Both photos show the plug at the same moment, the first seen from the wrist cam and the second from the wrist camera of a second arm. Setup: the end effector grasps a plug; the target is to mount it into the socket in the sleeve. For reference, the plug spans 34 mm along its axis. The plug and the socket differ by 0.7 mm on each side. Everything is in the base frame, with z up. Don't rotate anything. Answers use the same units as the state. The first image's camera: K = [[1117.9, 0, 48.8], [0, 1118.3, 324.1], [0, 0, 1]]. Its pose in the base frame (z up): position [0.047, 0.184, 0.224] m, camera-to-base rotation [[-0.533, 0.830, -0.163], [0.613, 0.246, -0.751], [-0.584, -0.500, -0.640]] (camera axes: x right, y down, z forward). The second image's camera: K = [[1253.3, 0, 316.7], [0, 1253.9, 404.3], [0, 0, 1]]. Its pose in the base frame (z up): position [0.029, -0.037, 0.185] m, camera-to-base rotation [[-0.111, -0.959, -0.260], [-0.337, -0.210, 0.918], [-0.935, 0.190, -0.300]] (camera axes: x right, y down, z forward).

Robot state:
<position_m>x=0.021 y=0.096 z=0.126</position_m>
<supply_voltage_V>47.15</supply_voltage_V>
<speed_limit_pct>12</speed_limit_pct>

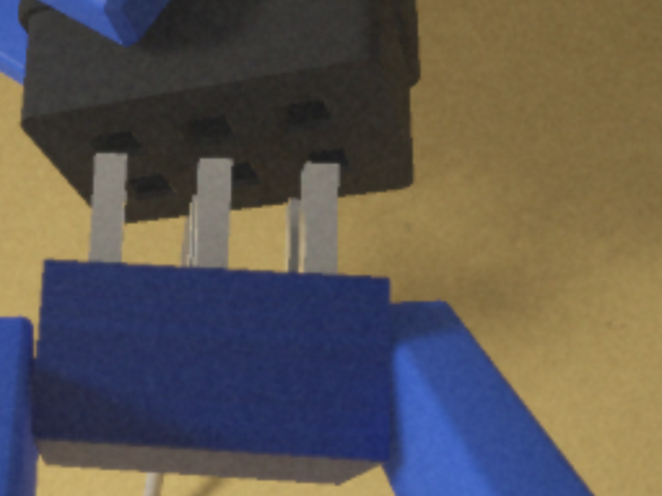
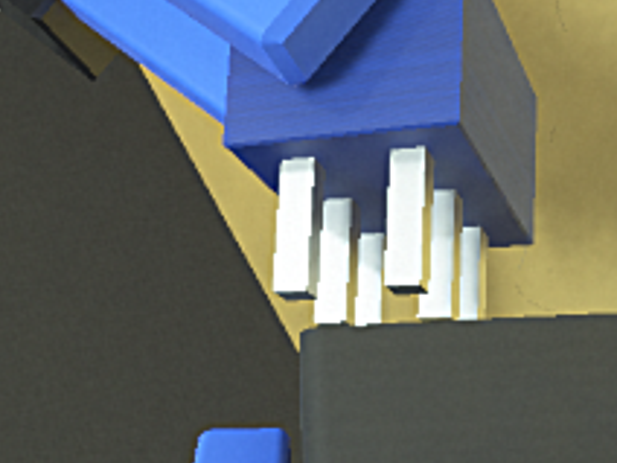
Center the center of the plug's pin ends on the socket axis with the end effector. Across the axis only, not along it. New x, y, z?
x=0.021 y=0.094 z=0.120
